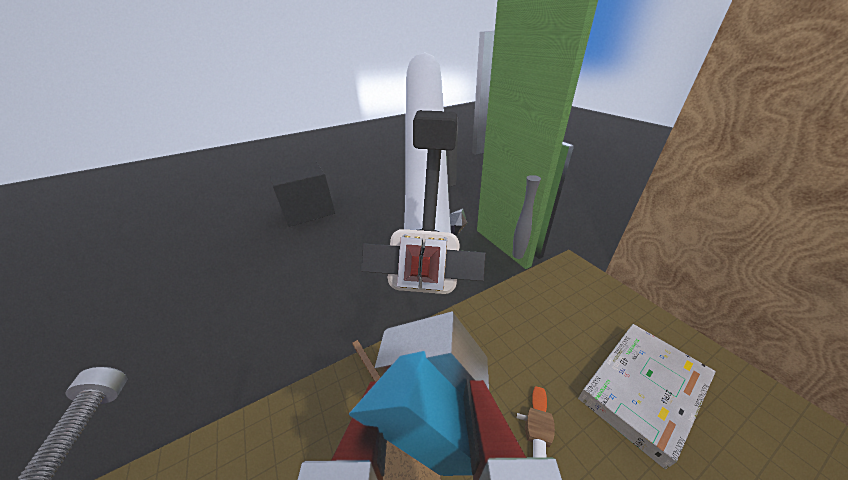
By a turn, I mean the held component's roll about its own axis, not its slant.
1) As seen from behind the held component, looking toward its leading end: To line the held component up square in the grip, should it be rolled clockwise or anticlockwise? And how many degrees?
Clockwise, 30.4°
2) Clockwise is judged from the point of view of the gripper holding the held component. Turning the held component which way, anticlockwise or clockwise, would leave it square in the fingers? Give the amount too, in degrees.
Clockwise, 30.4°
